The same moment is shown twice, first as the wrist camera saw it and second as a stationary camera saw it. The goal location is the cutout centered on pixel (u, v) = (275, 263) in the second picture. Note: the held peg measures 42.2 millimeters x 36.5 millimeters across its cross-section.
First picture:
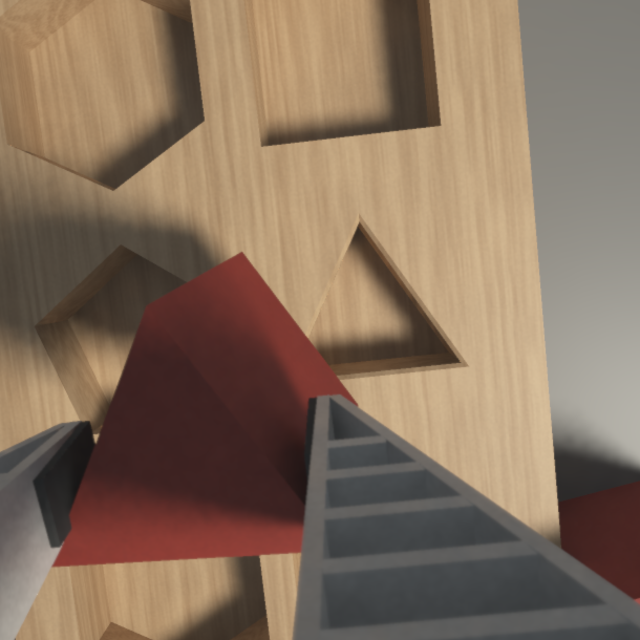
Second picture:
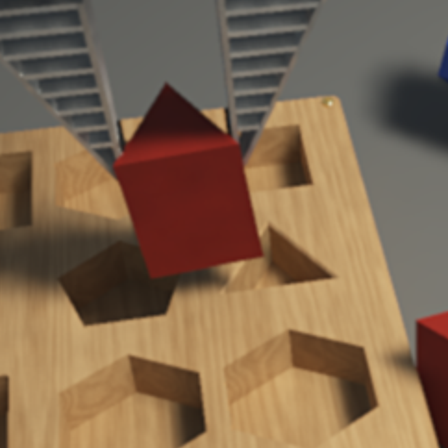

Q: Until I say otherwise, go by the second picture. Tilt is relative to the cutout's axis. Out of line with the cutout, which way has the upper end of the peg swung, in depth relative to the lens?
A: Toward the lens
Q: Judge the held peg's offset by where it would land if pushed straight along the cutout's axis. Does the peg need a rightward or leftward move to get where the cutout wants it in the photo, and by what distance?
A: Rightward, 25.9 mm
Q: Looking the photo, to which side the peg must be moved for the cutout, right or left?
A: Right
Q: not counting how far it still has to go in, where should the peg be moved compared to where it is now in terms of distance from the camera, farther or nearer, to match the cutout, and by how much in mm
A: farther, 4.8 mm
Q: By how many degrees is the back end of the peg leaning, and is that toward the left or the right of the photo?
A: 4°, toward the left.
